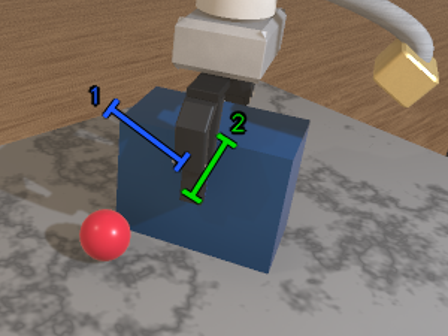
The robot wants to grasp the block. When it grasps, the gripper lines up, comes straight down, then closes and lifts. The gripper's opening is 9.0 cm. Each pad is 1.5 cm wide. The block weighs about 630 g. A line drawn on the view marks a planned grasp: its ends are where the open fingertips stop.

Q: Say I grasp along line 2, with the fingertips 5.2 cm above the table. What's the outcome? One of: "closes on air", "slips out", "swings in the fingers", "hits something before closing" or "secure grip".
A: secure grip
